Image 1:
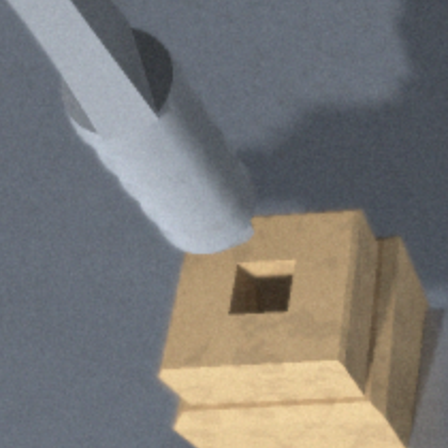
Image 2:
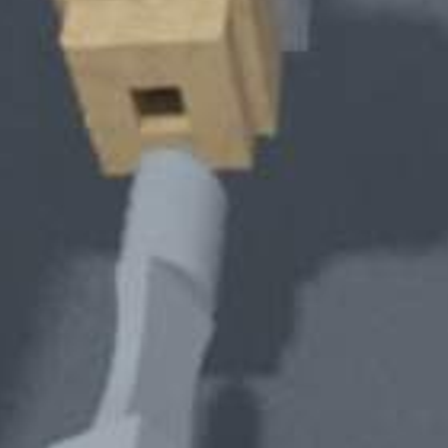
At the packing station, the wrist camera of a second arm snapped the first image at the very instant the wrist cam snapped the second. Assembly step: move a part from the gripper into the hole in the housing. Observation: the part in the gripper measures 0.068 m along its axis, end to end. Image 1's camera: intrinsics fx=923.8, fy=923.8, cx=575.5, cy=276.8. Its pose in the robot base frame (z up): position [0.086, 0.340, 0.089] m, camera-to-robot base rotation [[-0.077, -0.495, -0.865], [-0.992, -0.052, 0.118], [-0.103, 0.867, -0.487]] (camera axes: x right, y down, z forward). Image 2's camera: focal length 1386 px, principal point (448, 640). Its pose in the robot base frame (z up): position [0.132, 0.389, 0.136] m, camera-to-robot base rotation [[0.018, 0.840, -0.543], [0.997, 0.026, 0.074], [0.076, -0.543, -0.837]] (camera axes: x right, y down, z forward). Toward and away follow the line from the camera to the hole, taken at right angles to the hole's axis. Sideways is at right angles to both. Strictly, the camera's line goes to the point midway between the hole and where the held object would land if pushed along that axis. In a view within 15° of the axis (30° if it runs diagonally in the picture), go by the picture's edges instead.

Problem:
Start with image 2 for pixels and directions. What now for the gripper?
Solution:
Turn the part 24° clockwise, as seen from its back end. Shift the part 3 mm to the left and 2 mm toward the viewer. Then guide it straight in.

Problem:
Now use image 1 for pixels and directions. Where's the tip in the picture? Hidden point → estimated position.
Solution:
(231, 235)

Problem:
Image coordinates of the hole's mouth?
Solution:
(262, 286)

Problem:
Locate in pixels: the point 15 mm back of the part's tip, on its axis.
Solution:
(135, 104)

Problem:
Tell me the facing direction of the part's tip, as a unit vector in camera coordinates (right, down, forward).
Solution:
[0.07, 0.49, 0.87]

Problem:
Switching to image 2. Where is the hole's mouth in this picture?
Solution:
(159, 109)

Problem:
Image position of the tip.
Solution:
(186, 157)

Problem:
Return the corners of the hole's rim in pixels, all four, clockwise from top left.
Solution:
(127, 88), (179, 85), (190, 130), (140, 133)

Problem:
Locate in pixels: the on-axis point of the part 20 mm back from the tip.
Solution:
(163, 319)

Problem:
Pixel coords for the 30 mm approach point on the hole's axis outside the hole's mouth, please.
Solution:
(117, 361)

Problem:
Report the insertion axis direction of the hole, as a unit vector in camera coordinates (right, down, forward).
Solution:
[-0.01, -0.84, 0.54]

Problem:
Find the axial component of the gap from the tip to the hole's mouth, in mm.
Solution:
2 mm

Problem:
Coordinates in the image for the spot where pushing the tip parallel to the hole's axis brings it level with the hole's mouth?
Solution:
(189, 139)

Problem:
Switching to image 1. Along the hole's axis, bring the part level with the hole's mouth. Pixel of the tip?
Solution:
(243, 252)
